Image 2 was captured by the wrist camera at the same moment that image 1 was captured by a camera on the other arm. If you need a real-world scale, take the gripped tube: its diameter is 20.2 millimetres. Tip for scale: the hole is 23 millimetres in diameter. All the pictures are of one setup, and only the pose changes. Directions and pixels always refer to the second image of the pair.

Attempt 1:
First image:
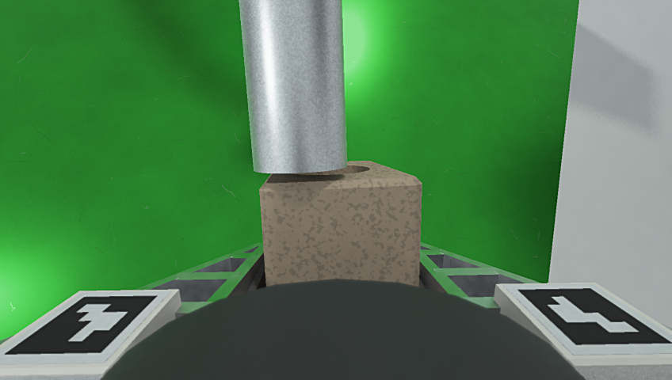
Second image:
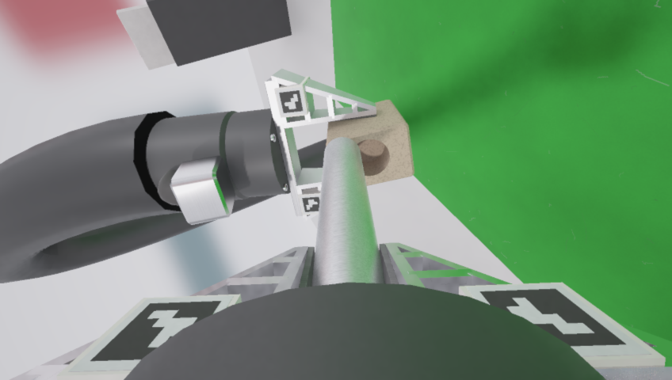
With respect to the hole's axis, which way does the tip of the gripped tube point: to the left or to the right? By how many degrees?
0°
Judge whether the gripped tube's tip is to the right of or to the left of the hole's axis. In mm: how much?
Left, 15.0 mm
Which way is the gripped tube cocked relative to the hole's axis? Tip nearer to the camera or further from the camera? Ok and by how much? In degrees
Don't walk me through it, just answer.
Further, 1°
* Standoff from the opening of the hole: 2.2 mm

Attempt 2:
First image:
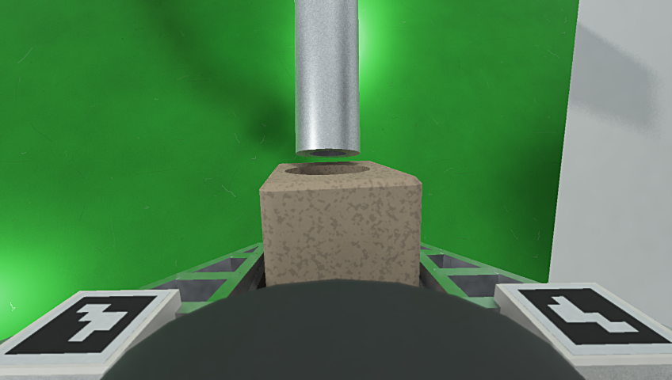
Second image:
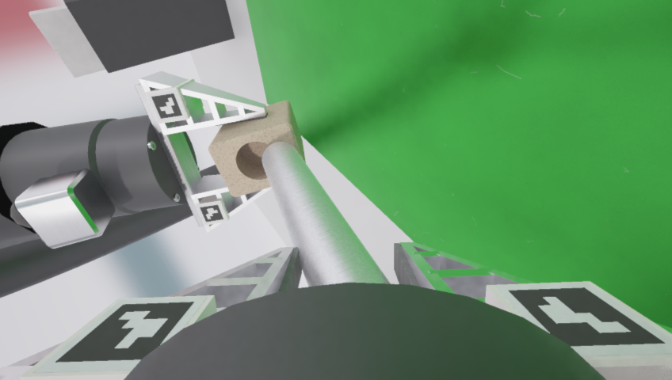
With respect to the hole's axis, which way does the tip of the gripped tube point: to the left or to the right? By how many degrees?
Left, 11°
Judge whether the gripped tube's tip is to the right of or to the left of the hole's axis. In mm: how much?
Right, 12.3 mm
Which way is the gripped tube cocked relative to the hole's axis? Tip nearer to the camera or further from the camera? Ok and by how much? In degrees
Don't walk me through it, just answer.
Further, 3°
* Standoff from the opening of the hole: 3.4 mm
